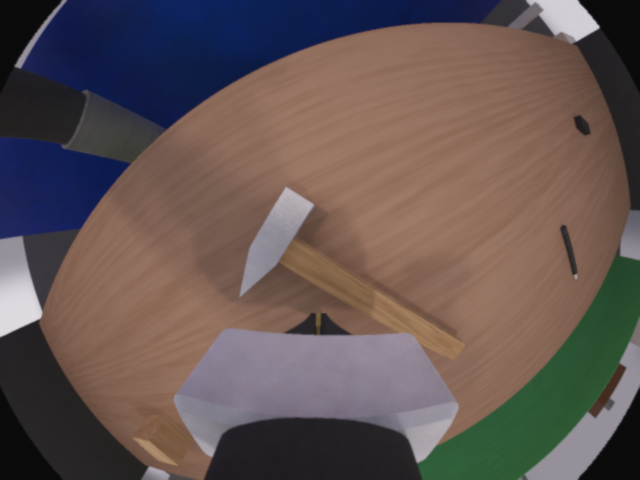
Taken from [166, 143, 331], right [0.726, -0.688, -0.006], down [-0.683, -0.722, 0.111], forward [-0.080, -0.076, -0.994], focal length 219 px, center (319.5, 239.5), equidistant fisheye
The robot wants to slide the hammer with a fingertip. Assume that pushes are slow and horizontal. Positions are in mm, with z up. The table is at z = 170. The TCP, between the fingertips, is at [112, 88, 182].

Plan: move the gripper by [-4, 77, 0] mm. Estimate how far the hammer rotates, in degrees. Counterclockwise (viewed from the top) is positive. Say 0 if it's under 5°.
-38

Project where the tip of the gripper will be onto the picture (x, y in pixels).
[241, 250]

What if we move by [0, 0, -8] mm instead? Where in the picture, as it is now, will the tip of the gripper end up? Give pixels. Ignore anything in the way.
[318, 315]

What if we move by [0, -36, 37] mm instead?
[355, 377]
